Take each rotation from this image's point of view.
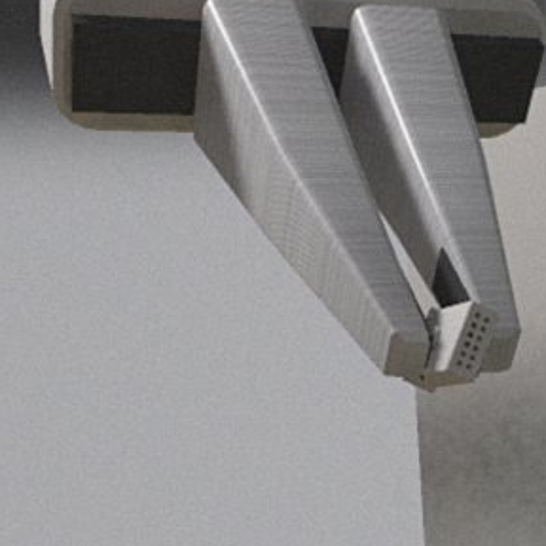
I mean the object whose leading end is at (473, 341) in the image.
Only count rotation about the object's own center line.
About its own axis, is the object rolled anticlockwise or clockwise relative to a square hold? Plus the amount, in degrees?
clockwise, 26 degrees
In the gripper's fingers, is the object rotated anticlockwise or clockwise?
clockwise
